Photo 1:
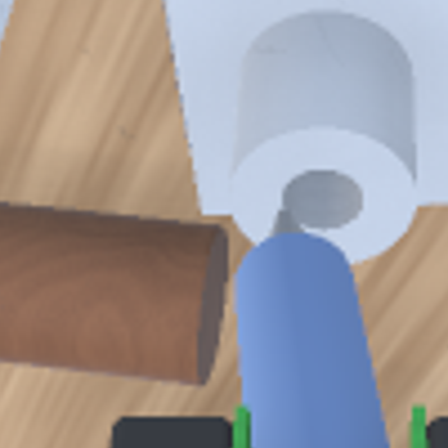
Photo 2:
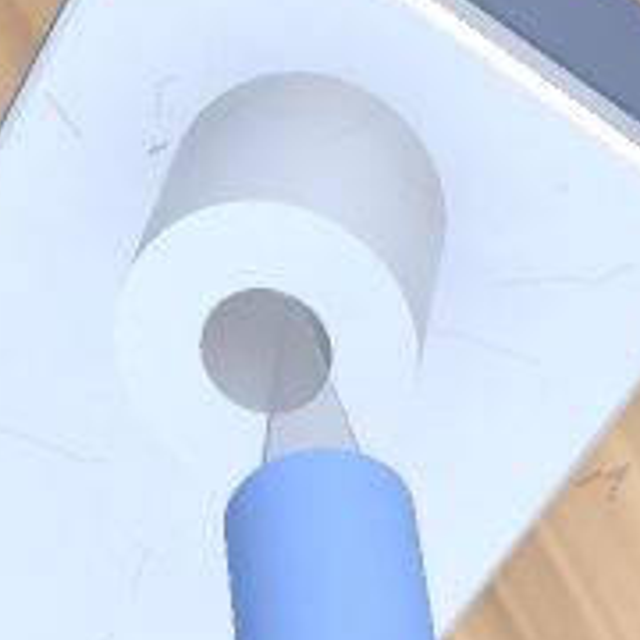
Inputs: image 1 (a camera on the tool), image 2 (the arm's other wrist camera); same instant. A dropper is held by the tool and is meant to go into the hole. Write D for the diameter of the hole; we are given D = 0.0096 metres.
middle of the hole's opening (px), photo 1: (322, 199)
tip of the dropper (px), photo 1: (284, 214)
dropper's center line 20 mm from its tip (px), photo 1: (294, 289)
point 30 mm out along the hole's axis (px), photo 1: (318, 389)
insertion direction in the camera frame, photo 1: [0.00, -0.82, 0.58]
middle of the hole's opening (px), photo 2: (266, 352)
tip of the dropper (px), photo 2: (293, 318)
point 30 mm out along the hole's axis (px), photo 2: (201, 572)
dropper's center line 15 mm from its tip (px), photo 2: (313, 473)
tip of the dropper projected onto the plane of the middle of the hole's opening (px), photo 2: (297, 303)
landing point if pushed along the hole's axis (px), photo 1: (285, 201)
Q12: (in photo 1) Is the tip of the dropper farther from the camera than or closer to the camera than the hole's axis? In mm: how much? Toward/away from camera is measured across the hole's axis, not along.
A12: 0.5 mm farther
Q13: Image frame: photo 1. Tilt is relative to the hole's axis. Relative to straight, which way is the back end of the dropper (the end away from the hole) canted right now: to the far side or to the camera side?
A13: Camera side
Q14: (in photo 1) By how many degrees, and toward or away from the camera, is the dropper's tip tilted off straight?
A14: 19 degrees, away from the camera.
